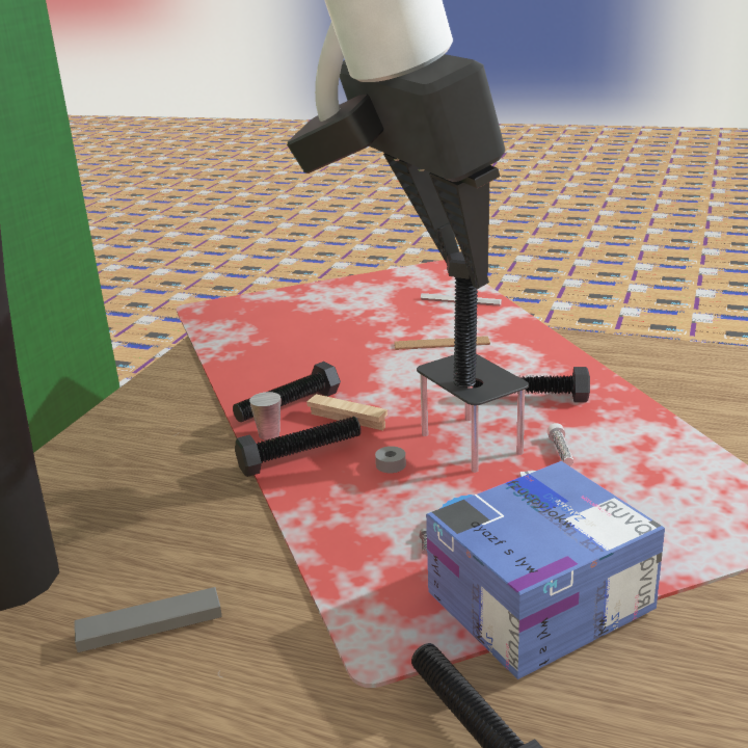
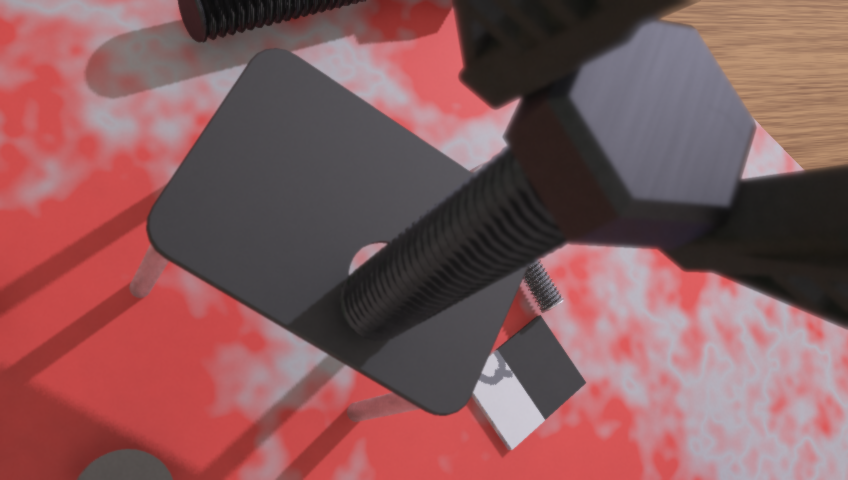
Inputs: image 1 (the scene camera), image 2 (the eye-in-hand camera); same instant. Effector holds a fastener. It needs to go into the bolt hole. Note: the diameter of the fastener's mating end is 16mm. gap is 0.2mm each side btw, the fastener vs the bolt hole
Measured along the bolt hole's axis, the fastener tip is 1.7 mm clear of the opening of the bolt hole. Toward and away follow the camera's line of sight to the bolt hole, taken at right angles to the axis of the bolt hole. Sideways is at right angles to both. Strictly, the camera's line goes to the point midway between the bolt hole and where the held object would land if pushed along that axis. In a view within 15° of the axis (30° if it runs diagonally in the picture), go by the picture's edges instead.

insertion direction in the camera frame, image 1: [0.05, 0.90, 0.44]
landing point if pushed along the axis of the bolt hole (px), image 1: (464, 385)
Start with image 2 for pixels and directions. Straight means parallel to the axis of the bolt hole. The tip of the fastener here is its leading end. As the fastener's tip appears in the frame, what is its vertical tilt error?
Tip tilted down
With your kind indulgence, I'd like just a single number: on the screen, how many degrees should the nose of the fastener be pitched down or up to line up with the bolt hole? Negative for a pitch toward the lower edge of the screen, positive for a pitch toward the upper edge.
+2°
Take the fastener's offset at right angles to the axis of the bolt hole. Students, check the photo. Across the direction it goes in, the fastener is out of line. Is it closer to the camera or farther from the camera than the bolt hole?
Closer
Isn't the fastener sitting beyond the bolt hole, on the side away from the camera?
No
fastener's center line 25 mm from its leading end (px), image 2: (425, 270)
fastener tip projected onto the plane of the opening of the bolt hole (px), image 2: (372, 304)
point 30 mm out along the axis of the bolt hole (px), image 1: (471, 344)
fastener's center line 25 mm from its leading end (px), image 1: (465, 350)
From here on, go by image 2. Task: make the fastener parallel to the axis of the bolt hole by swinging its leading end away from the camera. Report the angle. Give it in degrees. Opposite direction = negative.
+2
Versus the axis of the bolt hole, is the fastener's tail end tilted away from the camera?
yes
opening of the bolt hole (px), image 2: (386, 279)
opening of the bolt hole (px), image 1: (471, 382)
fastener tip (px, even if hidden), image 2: (375, 303)
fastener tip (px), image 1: (464, 383)
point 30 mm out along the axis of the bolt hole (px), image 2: (448, 244)
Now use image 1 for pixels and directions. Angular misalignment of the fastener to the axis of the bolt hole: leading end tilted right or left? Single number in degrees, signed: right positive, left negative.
-1
